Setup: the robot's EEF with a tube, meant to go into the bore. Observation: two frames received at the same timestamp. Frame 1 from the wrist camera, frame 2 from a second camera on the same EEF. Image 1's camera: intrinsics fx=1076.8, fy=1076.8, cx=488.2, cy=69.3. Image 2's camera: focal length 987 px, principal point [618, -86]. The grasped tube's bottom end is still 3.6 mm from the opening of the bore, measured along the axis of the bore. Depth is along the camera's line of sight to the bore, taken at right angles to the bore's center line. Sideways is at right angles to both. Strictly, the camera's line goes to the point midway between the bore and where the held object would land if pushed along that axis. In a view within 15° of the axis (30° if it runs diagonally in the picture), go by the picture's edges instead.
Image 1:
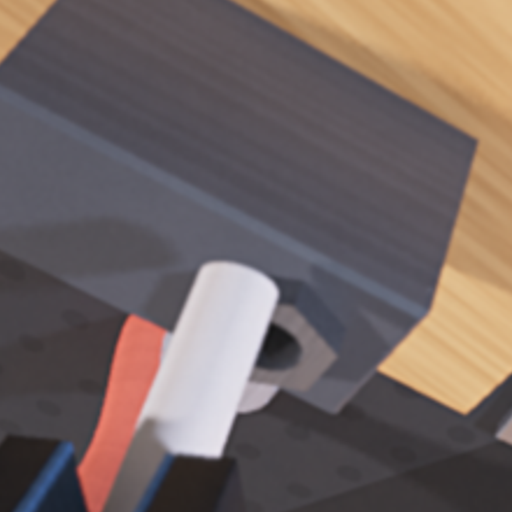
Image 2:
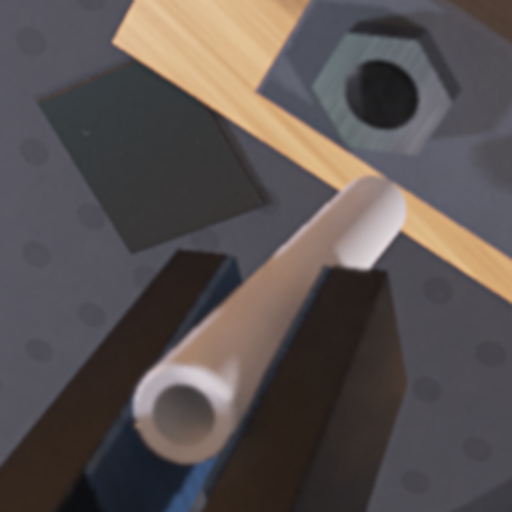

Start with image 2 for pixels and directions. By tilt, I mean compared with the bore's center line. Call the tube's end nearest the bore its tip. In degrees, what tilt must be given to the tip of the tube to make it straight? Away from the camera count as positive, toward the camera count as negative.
-11°
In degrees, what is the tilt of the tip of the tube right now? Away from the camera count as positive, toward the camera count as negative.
+11°
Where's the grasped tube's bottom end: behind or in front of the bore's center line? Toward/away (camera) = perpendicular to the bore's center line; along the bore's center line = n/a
behind
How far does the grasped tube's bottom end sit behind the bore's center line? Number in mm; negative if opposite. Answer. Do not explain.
14.2
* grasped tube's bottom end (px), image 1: [238, 284]
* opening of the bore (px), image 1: [263, 345]
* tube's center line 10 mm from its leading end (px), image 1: [210, 356]
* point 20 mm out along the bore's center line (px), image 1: [208, 473]
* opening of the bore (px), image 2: [381, 95]
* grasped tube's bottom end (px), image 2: [372, 208]
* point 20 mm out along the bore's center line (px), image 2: [325, 165]
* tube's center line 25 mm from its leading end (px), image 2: [303, 283]
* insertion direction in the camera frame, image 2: [0.12, -0.27, 0.95]
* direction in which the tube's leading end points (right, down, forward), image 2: [0.09, -0.07, 0.99]
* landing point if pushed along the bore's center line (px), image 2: [381, 195]
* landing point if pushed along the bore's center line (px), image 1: [248, 263]
